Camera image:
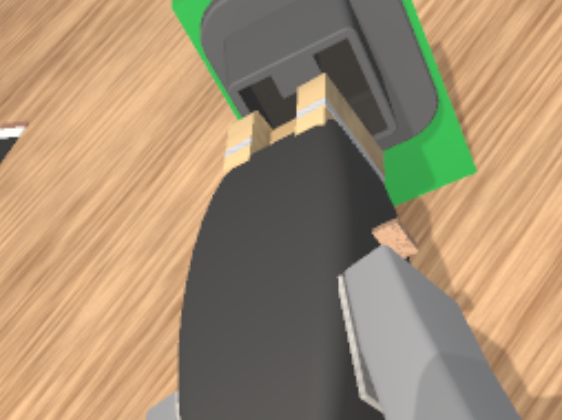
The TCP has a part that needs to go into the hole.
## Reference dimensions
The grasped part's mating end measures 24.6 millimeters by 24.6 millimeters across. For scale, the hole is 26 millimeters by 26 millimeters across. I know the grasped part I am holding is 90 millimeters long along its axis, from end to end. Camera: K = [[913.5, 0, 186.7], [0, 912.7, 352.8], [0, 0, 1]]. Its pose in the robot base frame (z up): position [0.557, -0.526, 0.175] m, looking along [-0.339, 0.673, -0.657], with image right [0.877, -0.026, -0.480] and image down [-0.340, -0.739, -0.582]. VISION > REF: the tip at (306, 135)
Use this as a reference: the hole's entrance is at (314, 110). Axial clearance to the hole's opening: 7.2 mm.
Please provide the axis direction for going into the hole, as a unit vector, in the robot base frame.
[0.00, 1.00, 0.00]
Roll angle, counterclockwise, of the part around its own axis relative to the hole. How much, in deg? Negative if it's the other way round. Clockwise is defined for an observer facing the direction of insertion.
9
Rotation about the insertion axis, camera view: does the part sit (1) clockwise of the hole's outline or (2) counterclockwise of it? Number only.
2
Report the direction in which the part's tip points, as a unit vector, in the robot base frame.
[0.15, 0.99, -0.01]
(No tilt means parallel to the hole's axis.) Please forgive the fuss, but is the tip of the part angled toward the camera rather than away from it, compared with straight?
Yes
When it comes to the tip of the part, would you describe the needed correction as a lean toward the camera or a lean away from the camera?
Away
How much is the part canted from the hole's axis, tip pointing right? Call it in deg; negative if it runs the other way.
8
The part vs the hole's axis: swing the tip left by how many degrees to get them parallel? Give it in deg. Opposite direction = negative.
8
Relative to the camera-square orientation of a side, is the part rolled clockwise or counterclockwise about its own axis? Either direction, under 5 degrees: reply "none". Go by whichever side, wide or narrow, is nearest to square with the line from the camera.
Counterclockwise
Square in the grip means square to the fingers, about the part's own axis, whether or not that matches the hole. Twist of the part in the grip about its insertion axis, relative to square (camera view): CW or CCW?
CW
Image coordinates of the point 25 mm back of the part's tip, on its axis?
(303, 212)
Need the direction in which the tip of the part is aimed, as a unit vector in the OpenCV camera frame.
[0.11, -0.78, 0.62]
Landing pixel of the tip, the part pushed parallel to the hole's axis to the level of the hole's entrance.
(303, 117)
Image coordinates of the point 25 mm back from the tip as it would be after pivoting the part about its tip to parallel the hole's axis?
(320, 207)
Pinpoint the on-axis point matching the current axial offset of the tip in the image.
(318, 128)
